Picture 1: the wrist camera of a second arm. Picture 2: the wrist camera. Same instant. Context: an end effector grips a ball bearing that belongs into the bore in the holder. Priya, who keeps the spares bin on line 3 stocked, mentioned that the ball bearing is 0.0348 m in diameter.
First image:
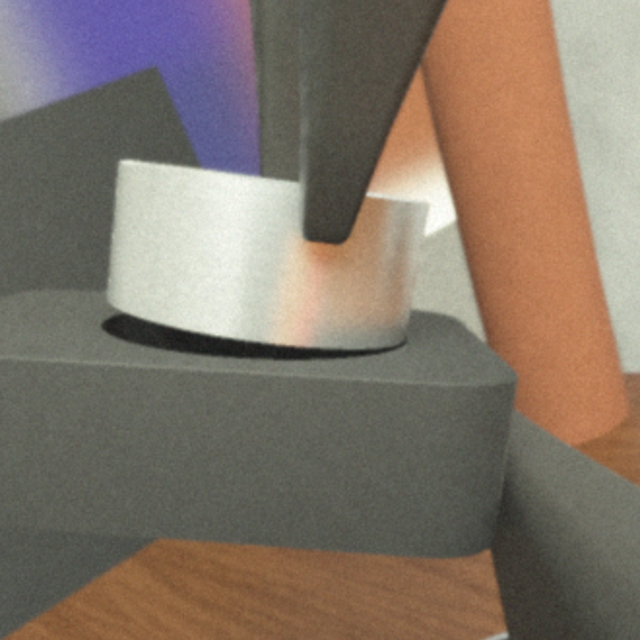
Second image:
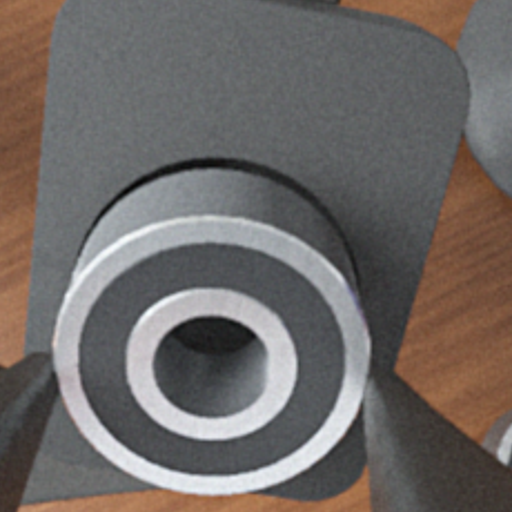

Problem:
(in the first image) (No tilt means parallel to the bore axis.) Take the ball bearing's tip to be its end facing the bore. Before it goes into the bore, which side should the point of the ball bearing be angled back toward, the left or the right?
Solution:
It should be angled back toward the right.
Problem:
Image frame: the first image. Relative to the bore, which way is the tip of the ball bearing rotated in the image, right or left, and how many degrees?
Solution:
Left, 5 degrees
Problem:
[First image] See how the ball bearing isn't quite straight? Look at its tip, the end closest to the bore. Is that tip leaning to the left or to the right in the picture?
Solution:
Left
